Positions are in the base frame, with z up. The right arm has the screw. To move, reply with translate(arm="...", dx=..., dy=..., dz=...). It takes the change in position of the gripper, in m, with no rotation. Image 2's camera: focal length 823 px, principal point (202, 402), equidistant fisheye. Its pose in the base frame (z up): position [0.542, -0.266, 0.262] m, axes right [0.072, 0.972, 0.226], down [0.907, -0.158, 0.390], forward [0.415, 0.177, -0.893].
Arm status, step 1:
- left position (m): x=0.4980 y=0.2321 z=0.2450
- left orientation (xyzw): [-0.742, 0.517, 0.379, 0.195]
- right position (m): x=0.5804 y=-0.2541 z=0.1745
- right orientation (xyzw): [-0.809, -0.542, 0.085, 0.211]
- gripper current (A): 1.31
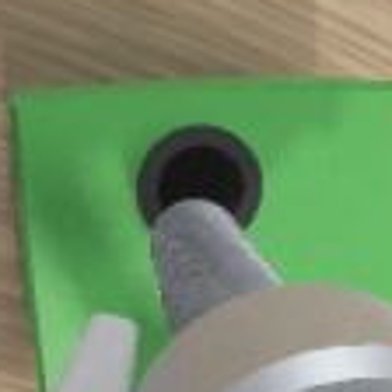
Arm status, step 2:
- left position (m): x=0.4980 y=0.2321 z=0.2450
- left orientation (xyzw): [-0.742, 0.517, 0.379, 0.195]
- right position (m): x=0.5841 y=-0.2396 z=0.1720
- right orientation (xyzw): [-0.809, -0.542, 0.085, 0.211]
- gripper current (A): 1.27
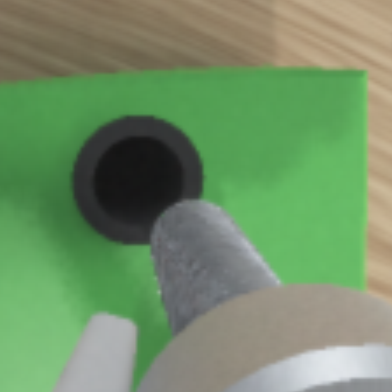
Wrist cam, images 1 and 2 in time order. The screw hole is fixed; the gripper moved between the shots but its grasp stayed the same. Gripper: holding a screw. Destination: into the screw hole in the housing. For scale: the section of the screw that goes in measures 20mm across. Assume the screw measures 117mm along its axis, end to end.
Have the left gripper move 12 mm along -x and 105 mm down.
translate(arm="left", dx=-0.0120, dy=0.0000, dz=-0.1050)
